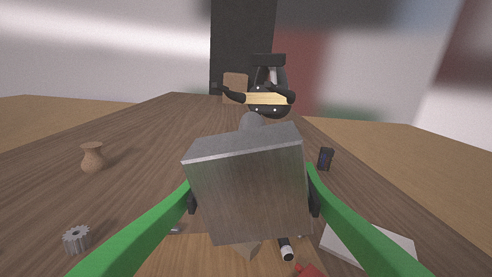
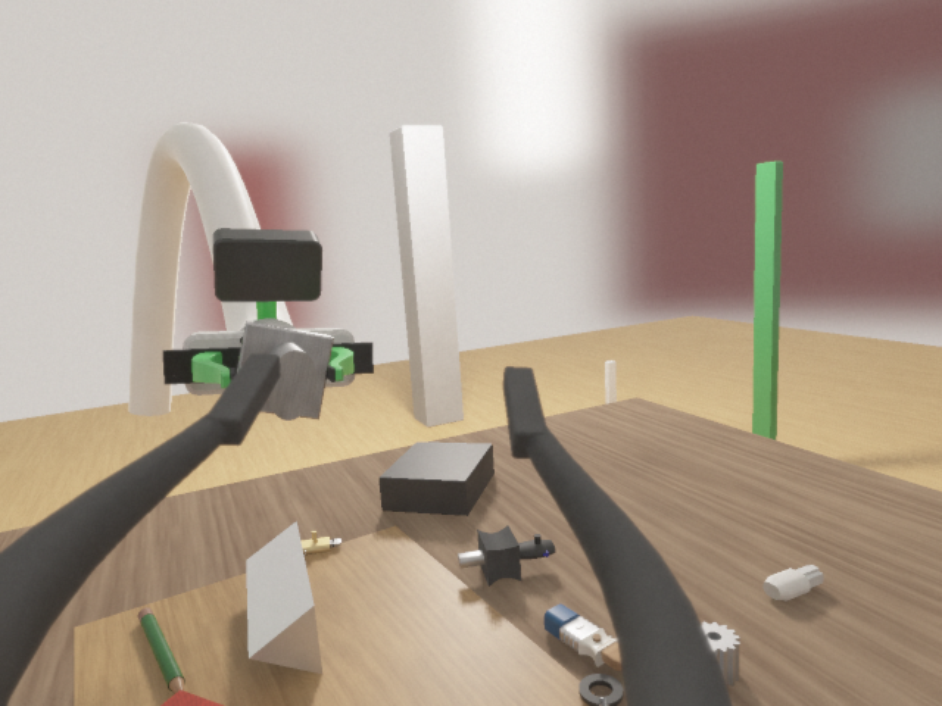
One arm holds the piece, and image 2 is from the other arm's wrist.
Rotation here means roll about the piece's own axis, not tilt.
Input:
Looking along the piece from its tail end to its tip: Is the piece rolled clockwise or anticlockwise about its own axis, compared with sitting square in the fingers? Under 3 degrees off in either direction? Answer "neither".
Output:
anticlockwise
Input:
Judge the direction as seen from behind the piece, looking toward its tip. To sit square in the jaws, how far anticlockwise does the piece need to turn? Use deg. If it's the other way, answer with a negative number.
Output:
-12
